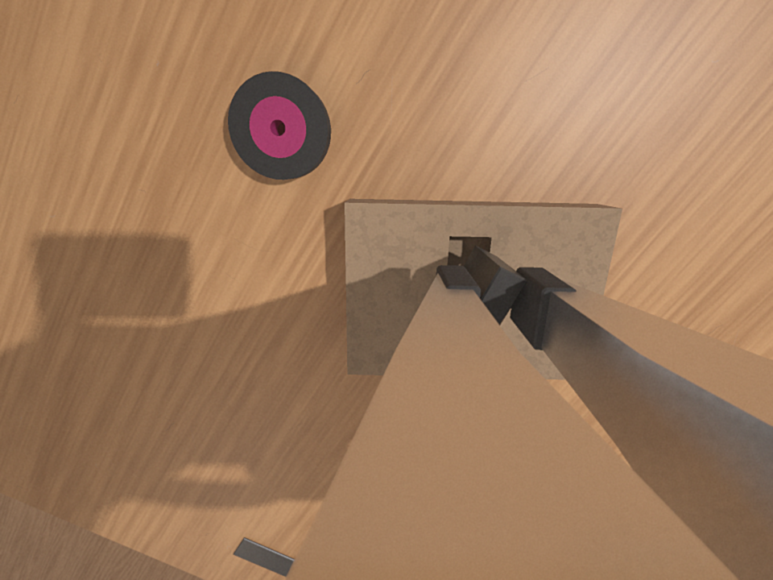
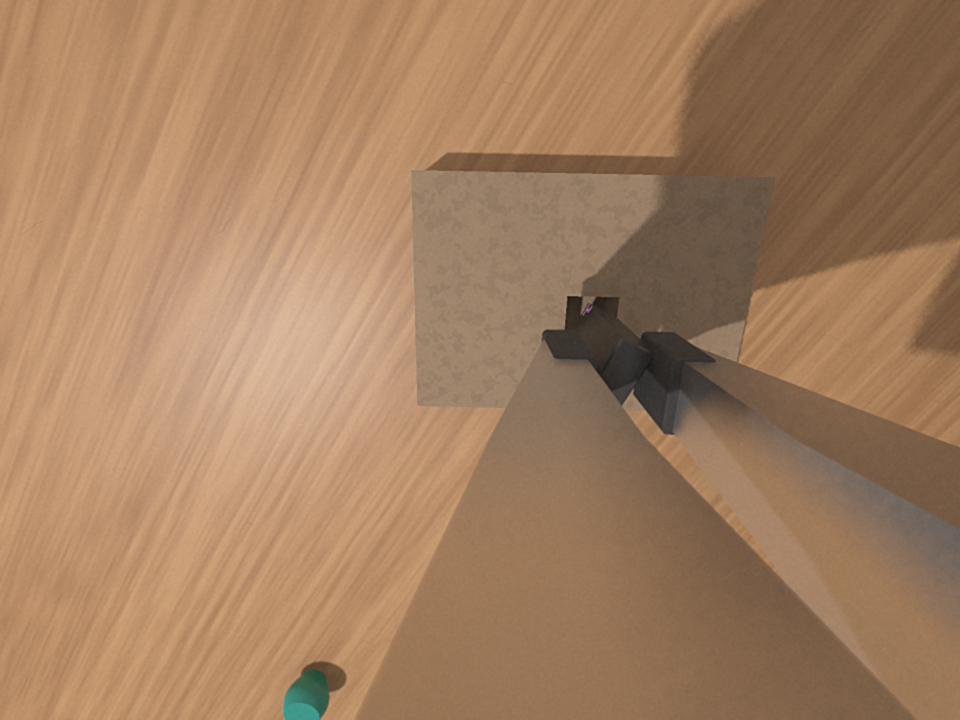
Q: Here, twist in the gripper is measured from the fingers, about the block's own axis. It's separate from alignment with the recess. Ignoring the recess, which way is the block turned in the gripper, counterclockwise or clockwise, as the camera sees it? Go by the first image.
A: It's turned clockwise in the gripper.
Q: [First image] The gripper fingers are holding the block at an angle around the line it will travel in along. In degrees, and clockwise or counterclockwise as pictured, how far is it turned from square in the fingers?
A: 25 degrees, clockwise
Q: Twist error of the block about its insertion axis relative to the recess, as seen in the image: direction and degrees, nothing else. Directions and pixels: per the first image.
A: clockwise 25°
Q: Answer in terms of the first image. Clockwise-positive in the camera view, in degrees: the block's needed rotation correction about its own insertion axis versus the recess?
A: -25°
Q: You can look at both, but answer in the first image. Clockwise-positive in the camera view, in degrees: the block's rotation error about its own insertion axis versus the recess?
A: 25°
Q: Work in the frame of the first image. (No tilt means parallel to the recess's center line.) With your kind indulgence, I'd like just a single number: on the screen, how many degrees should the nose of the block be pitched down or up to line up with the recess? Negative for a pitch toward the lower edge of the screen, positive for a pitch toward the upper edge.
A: +2°
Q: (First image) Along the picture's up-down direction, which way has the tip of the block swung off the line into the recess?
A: Downward
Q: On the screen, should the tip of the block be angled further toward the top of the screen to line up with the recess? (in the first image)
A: Yes
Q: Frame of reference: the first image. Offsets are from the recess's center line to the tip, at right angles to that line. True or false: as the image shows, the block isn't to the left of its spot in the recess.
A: True
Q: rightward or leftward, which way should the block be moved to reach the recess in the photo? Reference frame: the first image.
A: leftward
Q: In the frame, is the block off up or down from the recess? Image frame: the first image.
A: down
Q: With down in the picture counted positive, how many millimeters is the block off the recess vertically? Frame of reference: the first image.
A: 1 mm
